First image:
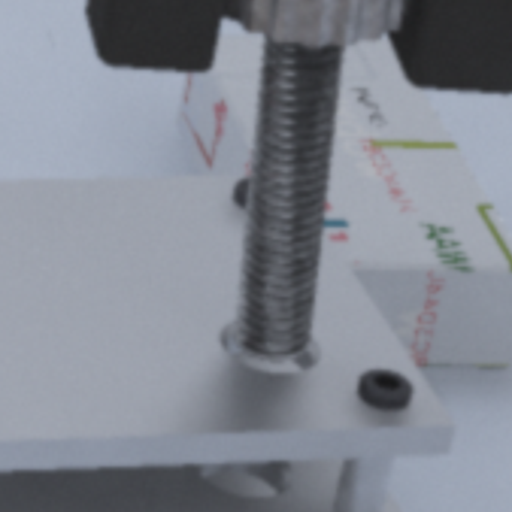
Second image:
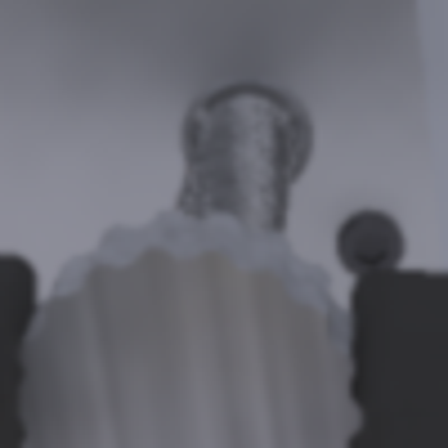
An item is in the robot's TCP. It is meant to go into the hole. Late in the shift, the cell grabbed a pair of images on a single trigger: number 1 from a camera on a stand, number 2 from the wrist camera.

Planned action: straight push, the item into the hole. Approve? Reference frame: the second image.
Not yet. Tilt the item's tail end 4.9° right, pivoting on its tip. Then push it straight in.
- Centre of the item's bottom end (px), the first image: (271, 341)
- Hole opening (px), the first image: (270, 344)
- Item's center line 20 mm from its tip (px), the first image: (289, 174)
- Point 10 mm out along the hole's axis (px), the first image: (287, 261)
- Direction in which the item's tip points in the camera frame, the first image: [0.01, 0.87, 0.49]
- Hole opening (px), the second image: (247, 139)
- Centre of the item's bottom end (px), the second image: (247, 142)
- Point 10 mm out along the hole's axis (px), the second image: (248, 181)
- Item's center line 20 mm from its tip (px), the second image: (225, 237)
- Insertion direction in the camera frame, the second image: [0.02, -0.33, 0.94]
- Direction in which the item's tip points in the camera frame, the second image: [0.11, -0.34, 0.93]
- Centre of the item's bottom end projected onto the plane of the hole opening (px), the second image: (246, 140)
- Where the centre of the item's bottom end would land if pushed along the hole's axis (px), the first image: (270, 345)
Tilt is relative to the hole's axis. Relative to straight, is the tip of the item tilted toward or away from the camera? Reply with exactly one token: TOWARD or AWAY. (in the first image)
AWAY
